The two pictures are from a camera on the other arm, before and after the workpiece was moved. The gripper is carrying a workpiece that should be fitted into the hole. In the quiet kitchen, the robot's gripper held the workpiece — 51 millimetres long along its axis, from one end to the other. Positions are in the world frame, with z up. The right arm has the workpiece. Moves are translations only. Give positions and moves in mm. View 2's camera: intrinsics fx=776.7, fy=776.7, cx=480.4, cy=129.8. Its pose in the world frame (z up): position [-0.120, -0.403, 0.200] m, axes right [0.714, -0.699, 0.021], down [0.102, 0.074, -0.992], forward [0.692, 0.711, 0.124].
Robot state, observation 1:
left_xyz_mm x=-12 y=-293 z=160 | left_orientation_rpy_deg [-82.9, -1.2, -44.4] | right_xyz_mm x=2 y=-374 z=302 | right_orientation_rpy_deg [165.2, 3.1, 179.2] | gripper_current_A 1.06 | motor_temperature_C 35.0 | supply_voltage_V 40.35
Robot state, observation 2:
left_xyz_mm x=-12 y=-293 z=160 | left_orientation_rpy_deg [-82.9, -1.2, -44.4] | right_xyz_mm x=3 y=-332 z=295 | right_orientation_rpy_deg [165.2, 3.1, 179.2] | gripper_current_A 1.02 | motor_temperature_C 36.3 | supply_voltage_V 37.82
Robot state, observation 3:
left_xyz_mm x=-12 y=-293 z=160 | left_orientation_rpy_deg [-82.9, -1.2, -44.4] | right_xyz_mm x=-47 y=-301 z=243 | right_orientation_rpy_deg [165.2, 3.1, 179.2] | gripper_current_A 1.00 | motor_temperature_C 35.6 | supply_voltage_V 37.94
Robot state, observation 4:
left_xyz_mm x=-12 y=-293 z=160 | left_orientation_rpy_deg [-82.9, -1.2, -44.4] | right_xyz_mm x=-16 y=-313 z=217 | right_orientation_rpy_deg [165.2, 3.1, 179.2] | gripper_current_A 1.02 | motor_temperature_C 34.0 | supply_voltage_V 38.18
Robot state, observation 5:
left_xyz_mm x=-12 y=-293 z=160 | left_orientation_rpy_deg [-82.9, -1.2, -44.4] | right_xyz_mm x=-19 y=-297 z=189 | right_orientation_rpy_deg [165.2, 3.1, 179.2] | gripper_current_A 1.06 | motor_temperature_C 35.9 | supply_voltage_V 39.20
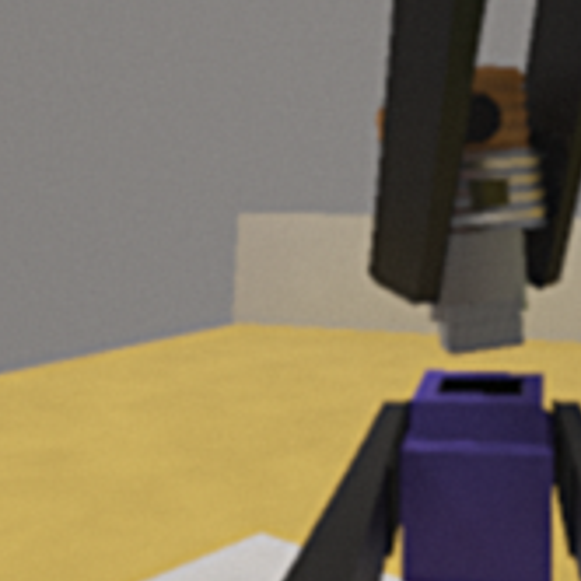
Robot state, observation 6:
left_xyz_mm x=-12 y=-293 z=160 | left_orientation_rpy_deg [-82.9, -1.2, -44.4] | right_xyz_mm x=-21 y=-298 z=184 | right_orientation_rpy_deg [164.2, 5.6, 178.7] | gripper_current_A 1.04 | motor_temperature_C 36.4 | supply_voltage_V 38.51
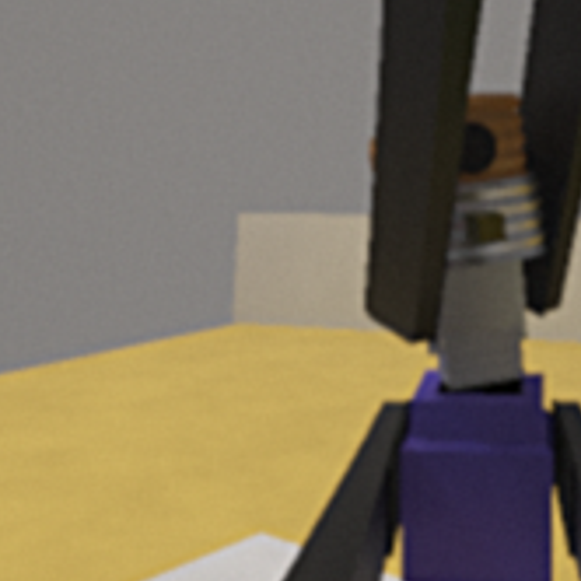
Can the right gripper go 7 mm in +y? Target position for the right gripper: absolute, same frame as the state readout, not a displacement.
x=-21 y=-291 z=184
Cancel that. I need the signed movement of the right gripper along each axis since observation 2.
x=-24 y=34 z=-111
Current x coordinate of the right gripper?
-21 mm
